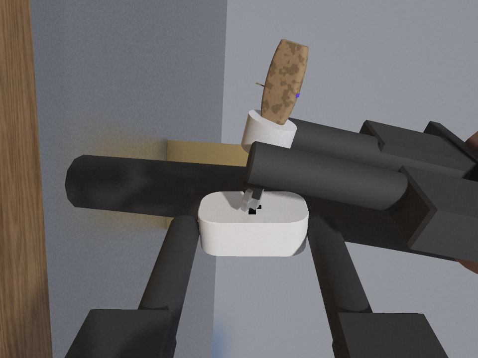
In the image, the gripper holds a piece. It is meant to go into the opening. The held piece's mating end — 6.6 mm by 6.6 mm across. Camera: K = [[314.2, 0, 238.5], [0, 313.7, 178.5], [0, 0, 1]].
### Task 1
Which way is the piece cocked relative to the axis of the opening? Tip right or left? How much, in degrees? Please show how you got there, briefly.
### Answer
Tip at (247, 207)
50 mm back along its center line: (283, 81)
If it were straight, that would be at (245, 74)
The difference has a component of 38.0 px right
At about 3.2 px/mm, that's 38.0 / 3.2 = 11.9 mm
Its back end leans asin(11.9 / 50) = 14° that way, so its tip points left
=> Left, 14°

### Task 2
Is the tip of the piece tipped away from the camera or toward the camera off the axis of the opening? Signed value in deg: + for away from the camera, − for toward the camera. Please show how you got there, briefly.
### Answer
If it were straight, the piece would be seen about 58° from end-on
It's seen about 53° from end-on
Its back end leans 58 - 53 = 5° toward the camera, so its tip points away from the camera
=> 5

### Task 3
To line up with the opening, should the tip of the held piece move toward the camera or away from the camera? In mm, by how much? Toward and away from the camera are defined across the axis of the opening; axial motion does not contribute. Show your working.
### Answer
Tip at (247, 207), opening at (252, 209)
Gap along the axis ≈ 3.5 mm
Pushed straight in, it lands at (247, 214)
Its miss has a component of 5.2 px toward the camera
Scale that way ≈ 1.35 px/mm
Offset = 5.2 / 1.35 = 3.9 mm
=> Away, 3.9 mm

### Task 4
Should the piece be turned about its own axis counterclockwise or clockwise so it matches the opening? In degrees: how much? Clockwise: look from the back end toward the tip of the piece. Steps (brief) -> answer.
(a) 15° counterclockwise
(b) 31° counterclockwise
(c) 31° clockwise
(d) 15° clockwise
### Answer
Across its tip, its midline runs from (240, 203) to (254, 211)
Matched to the opening, that would run from (238, 205) to (255, 209)
So it's rolled about 31° clockwise
=> b
